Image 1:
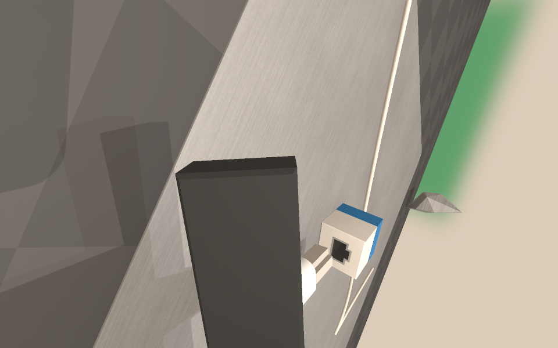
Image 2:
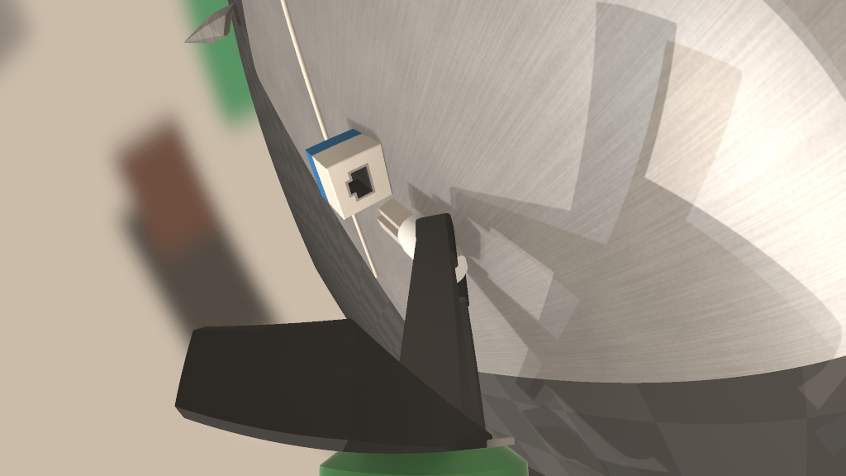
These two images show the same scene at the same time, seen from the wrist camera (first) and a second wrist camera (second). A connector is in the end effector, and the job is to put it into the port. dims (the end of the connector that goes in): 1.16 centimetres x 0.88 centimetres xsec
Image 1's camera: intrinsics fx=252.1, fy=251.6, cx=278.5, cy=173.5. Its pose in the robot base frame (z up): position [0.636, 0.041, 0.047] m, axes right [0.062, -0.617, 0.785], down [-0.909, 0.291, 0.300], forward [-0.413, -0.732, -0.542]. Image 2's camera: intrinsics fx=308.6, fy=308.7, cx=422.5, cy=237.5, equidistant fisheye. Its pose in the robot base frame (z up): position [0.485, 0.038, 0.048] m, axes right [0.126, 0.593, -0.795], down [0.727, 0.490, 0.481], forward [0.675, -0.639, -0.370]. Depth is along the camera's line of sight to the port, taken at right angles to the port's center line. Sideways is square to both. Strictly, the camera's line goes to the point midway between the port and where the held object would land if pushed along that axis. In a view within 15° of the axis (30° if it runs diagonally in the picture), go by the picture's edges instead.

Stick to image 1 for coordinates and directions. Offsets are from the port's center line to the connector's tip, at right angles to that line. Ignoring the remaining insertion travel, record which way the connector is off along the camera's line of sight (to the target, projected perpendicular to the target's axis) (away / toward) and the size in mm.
Toward, 5.9 mm
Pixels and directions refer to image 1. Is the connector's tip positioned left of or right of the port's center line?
Left
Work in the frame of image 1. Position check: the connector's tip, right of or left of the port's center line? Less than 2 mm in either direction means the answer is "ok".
Left
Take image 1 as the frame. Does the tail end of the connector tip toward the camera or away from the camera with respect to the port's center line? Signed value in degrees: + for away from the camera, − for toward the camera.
-2
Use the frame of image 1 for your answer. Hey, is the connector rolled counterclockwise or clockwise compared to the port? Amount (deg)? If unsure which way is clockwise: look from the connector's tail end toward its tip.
10 degrees counterclockwise
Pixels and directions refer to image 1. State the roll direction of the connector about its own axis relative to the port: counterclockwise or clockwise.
Counterclockwise
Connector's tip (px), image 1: (322, 256)
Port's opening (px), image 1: (338, 250)
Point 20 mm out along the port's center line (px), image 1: (319, 272)
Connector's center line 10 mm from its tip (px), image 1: (310, 267)
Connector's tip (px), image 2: (390, 213)
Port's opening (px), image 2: (362, 182)
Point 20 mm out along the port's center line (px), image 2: (387, 203)
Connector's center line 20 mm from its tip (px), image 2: (422, 241)
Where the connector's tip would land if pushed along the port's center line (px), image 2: (369, 195)
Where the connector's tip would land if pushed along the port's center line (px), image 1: (338, 238)
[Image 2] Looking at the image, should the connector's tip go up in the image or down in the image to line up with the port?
Up
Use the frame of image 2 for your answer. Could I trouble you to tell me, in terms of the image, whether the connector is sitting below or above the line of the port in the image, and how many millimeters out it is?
Below, 2.2 mm
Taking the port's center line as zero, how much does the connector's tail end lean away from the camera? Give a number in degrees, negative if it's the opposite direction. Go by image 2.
2
